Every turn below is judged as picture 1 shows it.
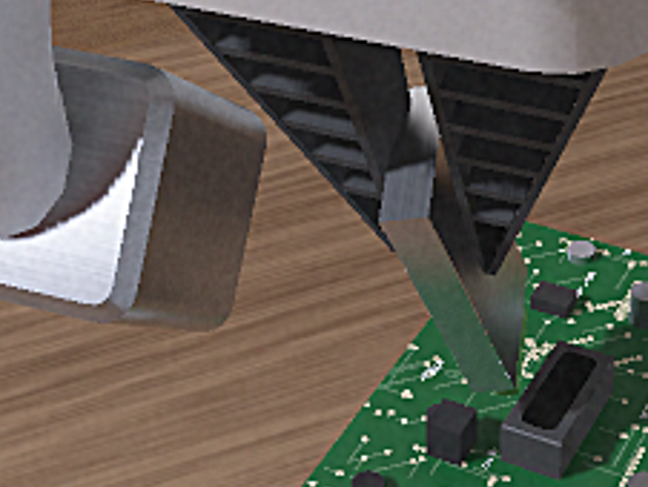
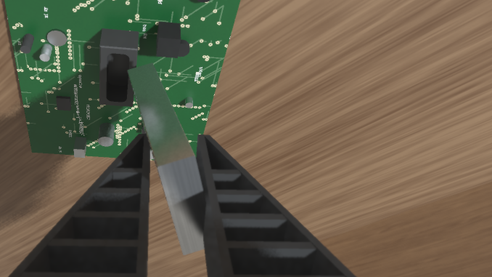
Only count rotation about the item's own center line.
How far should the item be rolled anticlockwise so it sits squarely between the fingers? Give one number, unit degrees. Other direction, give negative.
-15
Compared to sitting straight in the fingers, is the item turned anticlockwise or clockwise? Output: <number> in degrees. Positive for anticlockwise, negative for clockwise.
+15
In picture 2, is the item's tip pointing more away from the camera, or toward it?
Away
